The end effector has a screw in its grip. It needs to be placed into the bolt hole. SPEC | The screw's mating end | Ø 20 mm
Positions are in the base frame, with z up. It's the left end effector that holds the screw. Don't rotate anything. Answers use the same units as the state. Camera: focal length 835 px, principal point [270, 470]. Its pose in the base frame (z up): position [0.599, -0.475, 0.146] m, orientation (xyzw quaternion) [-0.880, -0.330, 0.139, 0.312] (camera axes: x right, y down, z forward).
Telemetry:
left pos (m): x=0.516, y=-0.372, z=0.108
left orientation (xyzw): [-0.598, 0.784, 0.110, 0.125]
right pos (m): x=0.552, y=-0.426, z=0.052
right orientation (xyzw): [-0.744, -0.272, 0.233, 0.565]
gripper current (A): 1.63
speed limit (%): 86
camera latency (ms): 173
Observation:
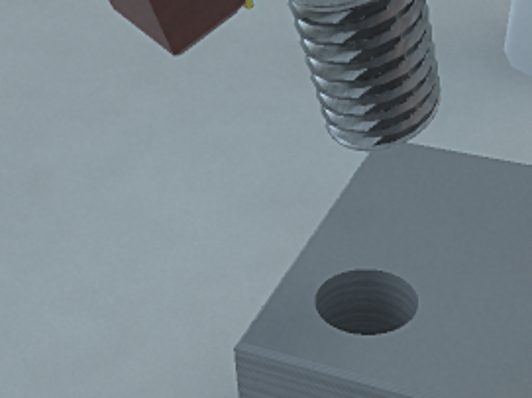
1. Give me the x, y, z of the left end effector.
x=0.516, y=-0.372, z=0.108
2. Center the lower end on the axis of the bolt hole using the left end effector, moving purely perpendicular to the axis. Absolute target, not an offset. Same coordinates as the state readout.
x=0.516, y=-0.373, z=0.108
